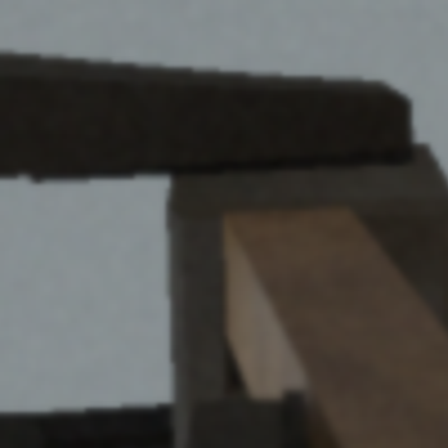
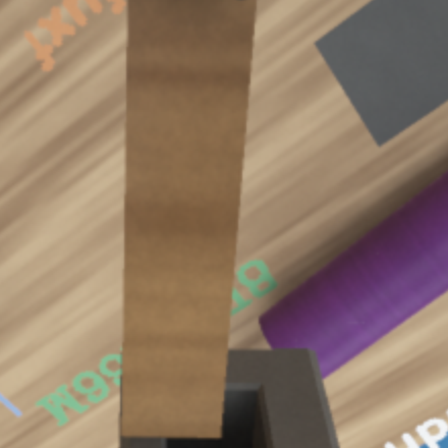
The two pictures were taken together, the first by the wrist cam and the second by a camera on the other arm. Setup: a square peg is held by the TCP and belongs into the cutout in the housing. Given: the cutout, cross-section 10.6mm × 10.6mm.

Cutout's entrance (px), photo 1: (293, 326)
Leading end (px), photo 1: (287, 271)
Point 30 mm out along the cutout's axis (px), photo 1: (304, 433)
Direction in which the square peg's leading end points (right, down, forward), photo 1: [-0.11, -0.24, 0.96]
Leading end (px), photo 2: (169, 412)
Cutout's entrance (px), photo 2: (214, 415)
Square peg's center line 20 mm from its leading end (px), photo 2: (177, 238)
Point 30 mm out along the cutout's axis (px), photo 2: (228, 154)
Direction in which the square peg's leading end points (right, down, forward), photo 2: [-0.02, 0.84, 0.53]
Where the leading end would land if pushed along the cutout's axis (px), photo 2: (169, 418)
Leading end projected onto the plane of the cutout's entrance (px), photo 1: (287, 268)
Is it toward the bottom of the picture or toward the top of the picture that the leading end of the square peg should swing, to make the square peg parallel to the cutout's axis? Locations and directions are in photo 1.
Down
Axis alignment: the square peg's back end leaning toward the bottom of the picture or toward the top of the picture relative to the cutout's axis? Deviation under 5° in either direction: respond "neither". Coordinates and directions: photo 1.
neither
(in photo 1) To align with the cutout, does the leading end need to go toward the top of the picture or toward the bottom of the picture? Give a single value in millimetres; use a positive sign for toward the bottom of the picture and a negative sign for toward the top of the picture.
4.9
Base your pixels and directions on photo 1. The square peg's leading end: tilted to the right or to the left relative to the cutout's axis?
Left
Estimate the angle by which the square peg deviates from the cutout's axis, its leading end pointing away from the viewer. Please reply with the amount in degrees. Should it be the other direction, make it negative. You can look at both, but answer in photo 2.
-7
